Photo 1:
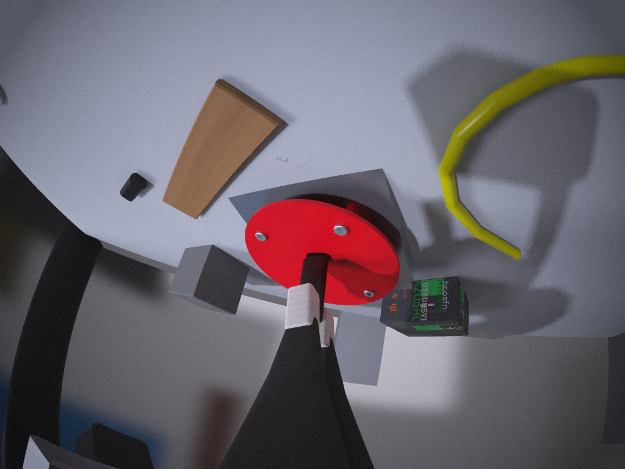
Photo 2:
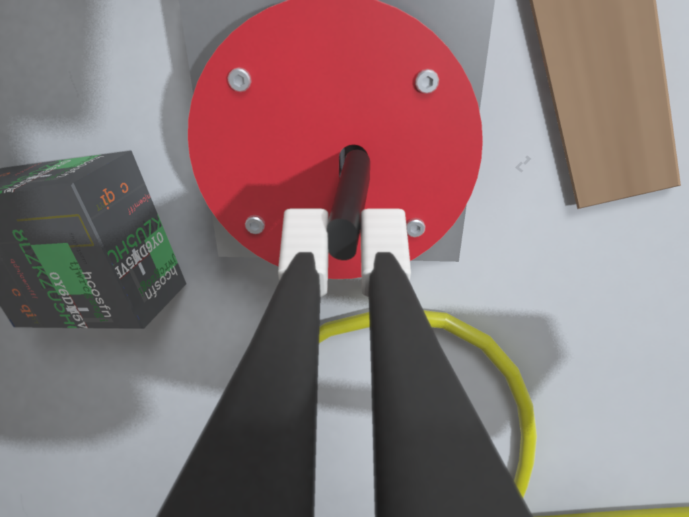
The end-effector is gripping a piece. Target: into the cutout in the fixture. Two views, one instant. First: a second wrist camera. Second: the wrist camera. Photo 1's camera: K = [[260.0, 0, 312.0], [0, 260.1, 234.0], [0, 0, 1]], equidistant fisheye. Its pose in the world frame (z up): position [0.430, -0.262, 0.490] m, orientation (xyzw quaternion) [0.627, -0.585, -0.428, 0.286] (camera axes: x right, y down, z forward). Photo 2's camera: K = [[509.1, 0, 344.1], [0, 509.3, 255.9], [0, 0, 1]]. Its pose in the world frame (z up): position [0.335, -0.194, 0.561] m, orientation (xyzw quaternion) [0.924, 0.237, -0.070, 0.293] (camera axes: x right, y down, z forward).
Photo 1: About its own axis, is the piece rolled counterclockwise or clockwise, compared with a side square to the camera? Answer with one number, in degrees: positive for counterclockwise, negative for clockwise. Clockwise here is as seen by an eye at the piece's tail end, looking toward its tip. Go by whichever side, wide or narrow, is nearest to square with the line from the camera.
28
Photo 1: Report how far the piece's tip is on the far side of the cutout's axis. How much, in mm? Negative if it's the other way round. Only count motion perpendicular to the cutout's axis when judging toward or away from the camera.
-1
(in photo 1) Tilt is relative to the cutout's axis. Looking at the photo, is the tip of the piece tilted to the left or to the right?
To the left.
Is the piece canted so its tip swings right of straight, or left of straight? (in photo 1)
Left
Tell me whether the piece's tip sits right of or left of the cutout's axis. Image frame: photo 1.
Left
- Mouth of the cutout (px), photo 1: (318, 258)
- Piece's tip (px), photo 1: (315, 260)
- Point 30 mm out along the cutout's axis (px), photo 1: (295, 320)
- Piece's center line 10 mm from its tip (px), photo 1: (313, 280)
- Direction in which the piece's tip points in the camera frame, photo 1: [0.11, -0.77, 0.63]
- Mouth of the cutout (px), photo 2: (353, 168)
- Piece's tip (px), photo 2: (357, 169)
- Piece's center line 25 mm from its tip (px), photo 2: (343, 233)
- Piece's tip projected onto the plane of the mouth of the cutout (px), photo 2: (357, 166)
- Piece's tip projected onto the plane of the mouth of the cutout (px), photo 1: (317, 256)
